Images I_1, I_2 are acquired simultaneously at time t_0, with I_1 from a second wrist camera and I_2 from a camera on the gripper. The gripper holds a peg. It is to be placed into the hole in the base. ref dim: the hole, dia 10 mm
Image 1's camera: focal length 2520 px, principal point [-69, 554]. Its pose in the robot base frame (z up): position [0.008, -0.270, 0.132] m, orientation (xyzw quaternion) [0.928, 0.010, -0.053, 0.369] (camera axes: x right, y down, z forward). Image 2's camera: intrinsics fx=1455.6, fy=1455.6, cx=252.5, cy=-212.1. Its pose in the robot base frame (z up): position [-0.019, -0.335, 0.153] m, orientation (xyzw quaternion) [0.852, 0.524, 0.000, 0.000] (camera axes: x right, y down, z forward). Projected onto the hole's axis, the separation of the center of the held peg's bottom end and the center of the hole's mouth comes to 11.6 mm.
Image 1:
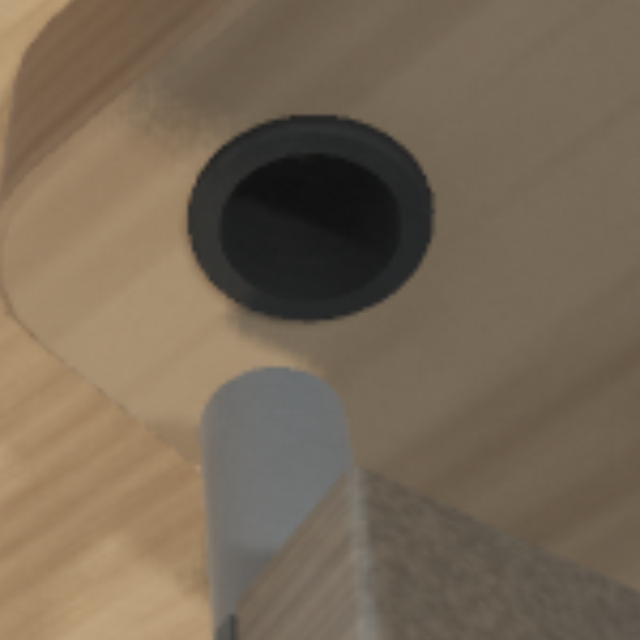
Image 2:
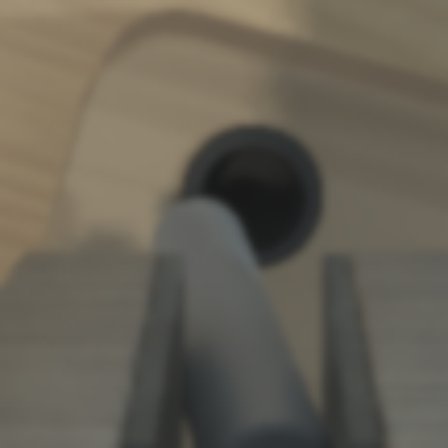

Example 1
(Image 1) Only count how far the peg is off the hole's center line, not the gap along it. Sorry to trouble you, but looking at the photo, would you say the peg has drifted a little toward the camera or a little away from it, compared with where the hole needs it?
away

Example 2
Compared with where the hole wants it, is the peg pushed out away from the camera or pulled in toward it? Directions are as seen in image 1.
Pushed out

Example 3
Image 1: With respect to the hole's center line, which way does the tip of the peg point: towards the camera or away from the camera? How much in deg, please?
Away, 6.7 degrees

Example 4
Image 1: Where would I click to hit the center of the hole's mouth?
[309, 229]

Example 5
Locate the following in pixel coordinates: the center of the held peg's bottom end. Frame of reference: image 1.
[272, 425]

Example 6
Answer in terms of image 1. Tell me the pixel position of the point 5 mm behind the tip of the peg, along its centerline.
[278, 479]

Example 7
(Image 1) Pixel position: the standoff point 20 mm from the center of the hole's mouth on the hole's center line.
[311, 469]

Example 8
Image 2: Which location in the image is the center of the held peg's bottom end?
[196, 243]

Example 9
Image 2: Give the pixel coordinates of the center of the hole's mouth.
[252, 199]

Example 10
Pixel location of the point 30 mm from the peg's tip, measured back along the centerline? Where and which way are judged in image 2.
[241, 386]

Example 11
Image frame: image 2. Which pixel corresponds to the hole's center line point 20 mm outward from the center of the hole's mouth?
[252, 270]

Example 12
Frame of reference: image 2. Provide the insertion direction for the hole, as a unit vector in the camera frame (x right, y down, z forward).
[0.00, 0.00, 1.00]

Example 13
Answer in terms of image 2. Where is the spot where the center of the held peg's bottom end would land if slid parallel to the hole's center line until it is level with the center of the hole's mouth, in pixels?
[201, 205]

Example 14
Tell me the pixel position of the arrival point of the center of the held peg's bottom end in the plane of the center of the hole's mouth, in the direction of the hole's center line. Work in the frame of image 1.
[274, 292]
